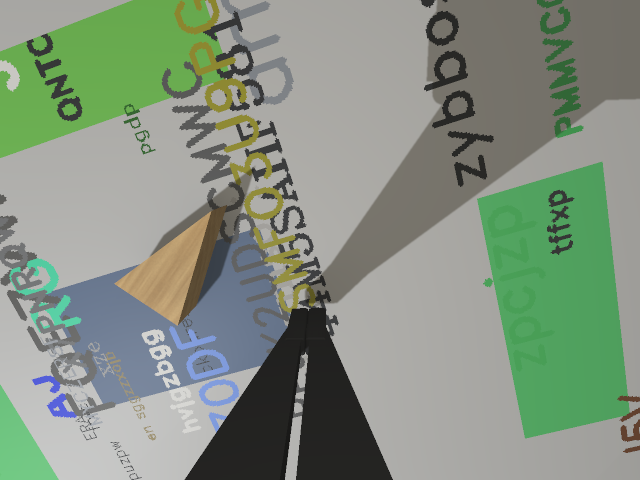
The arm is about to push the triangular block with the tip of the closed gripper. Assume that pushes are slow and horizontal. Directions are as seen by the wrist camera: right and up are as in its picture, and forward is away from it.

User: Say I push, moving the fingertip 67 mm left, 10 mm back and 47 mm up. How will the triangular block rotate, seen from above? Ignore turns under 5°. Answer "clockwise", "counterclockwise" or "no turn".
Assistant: counterclockwise
